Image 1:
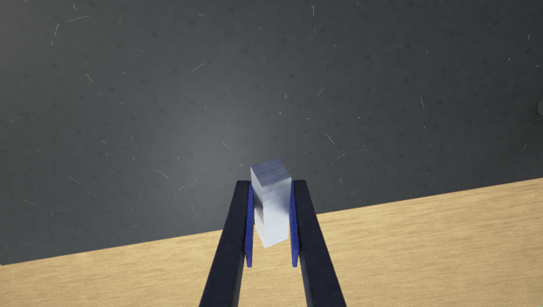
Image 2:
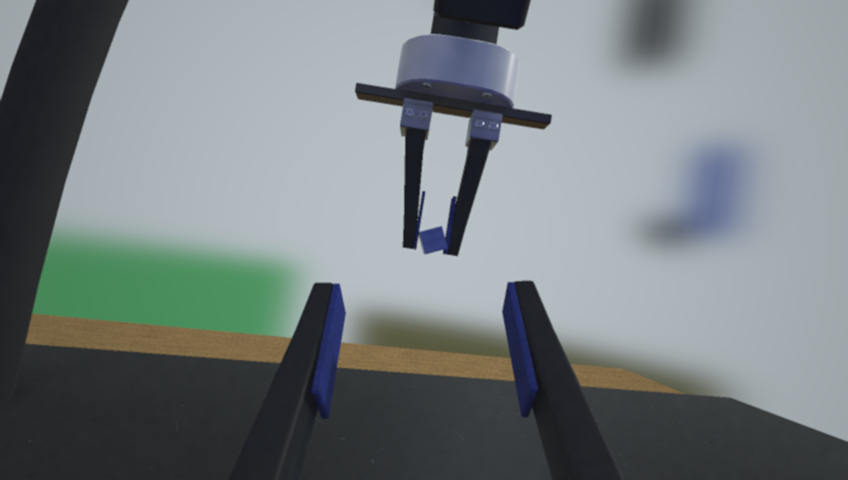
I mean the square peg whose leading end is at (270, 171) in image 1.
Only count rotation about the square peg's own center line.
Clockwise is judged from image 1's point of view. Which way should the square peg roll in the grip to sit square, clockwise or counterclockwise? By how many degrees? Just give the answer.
Clockwise, 24°
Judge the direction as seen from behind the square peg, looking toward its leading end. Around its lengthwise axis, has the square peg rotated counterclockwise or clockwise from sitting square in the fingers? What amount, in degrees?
Clockwise, 24°
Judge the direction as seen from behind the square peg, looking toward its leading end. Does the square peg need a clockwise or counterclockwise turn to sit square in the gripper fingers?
Counterclockwise
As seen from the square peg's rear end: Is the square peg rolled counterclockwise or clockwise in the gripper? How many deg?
Clockwise, 24°
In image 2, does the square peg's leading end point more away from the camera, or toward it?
Toward
